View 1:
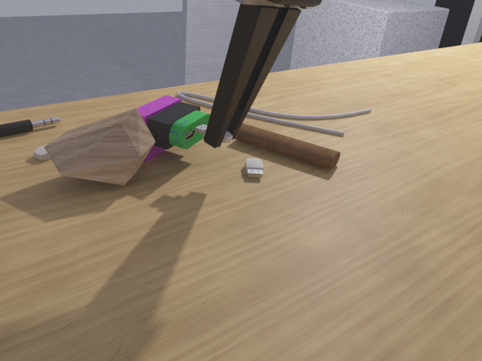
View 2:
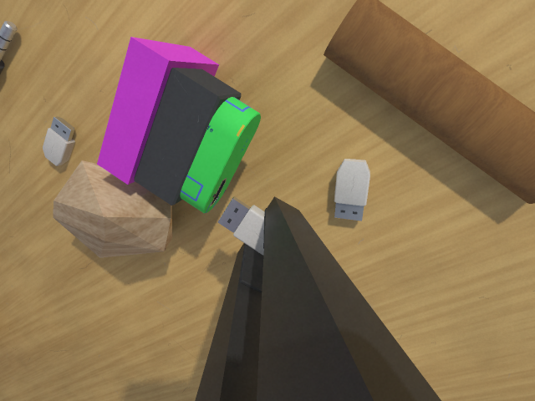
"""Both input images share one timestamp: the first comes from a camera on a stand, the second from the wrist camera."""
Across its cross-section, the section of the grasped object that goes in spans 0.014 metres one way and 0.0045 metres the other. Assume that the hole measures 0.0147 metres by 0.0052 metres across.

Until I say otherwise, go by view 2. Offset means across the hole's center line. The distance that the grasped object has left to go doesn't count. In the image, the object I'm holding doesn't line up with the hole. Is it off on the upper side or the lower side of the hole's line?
lower

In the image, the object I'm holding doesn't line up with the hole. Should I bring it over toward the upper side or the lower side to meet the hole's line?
upper

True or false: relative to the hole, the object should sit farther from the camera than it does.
True

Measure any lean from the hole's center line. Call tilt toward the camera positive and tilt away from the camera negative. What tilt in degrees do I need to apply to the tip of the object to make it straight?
-4°

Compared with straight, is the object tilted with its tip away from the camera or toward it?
It's tilted with its tip toward the camera.
